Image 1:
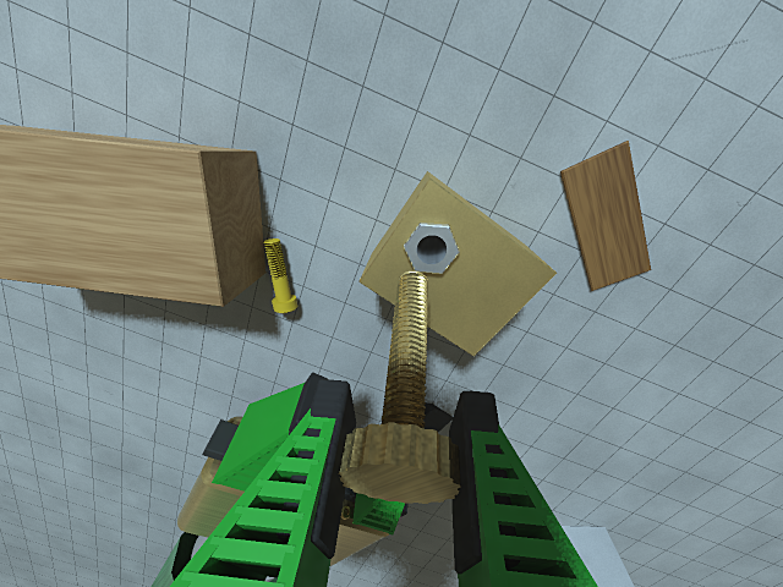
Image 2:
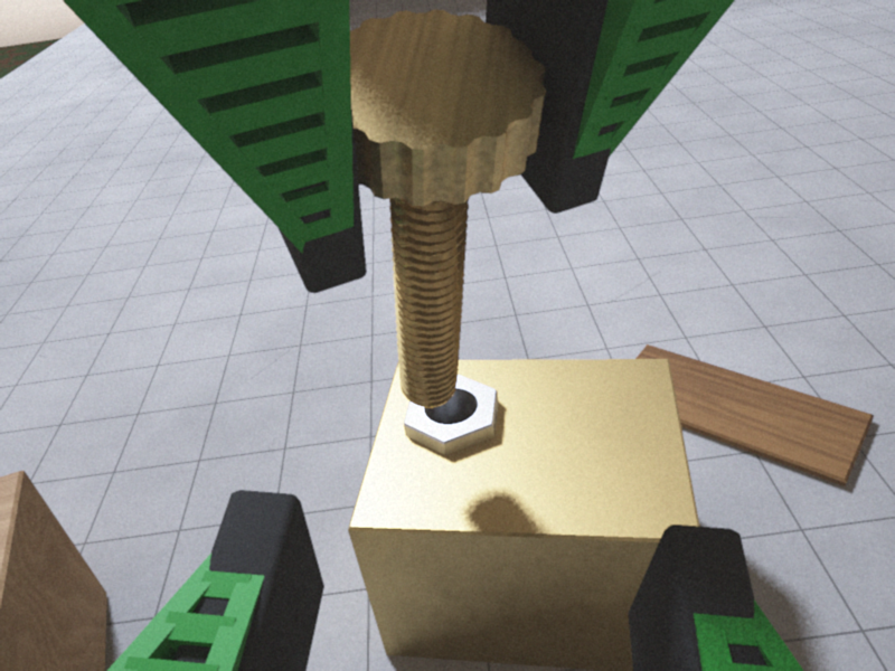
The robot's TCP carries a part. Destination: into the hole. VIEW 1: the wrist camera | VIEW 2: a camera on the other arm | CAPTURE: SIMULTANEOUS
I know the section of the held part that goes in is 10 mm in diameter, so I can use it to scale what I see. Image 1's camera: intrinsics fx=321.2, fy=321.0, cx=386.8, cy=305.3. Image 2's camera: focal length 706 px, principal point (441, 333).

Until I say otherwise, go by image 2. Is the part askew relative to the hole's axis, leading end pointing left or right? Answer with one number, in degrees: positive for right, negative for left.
-5
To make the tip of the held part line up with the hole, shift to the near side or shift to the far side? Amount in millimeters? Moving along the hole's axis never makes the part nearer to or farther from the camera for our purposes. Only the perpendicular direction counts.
far side, 9 mm
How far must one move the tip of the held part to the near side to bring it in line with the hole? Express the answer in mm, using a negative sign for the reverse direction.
-9
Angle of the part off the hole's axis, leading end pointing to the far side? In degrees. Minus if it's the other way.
+19
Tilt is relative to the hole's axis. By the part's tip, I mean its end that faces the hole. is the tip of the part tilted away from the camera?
yes
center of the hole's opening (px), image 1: (431, 250)
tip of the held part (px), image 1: (413, 281)
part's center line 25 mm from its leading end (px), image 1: (408, 342)
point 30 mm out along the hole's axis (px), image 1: (435, 281)
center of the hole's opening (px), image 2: (450, 405)
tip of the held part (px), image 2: (428, 384)
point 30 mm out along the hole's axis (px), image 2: (430, 273)
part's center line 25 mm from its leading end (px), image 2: (428, 292)
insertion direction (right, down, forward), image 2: [0.12, 0.80, 0.59]
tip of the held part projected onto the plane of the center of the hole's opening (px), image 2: (438, 439)
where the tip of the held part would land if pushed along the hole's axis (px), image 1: (413, 268)
